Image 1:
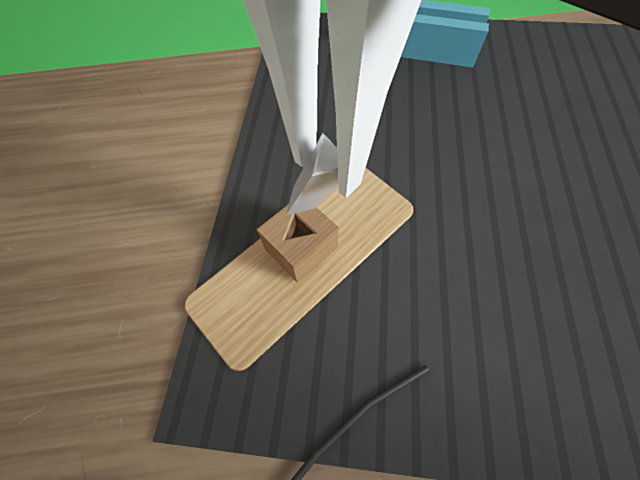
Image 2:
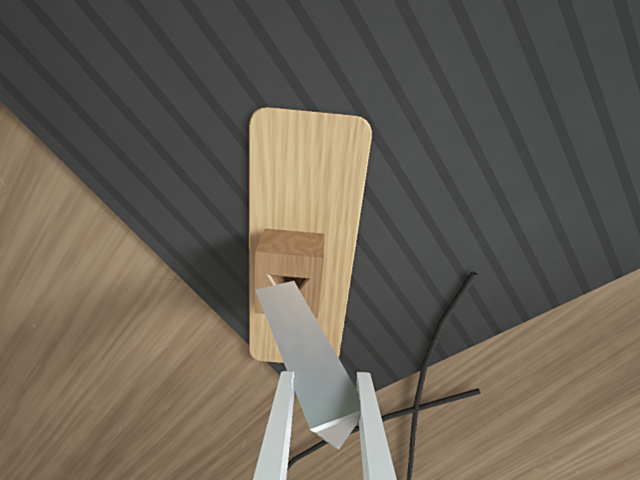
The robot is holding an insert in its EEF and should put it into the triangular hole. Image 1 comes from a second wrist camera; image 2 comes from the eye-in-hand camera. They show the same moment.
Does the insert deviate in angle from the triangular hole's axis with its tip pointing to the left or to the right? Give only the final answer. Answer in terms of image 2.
left

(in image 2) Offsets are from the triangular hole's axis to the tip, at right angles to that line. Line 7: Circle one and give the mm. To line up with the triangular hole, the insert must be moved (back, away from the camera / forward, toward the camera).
Back, away from the camera, 5.3 mm

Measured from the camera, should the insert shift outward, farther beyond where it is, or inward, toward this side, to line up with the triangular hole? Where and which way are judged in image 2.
Outward
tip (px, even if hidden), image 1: [298, 203]
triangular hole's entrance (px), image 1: [297, 228]
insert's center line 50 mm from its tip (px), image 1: [320, 172]
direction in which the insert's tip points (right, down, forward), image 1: [-0.24, 0.14, 0.96]
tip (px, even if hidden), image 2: [275, 293]
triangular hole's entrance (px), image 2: [287, 286]
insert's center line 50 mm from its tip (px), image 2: [317, 384]
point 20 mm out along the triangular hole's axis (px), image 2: [283, 312]
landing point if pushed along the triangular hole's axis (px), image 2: [279, 275]
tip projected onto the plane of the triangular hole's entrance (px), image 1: [300, 217]
